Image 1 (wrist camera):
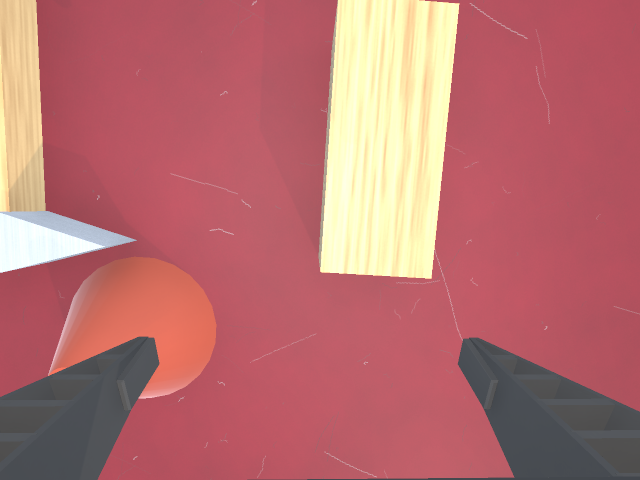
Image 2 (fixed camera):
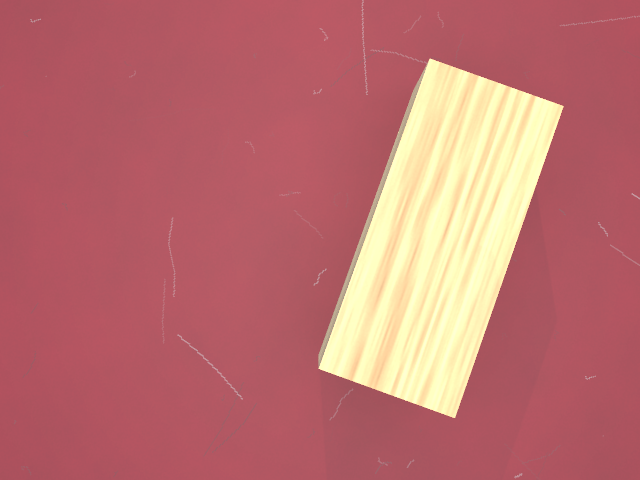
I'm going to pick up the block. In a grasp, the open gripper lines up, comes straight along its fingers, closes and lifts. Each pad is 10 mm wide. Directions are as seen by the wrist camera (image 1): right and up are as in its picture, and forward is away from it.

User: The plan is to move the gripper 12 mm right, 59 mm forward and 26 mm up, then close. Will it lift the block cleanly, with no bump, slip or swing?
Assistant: Yes.

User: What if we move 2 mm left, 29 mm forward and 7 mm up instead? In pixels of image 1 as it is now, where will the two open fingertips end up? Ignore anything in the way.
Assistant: (189, 307) and (421, 308)

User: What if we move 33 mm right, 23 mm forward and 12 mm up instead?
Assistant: (278, 295) and (520, 297)

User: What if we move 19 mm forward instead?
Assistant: (184, 332) and (437, 333)
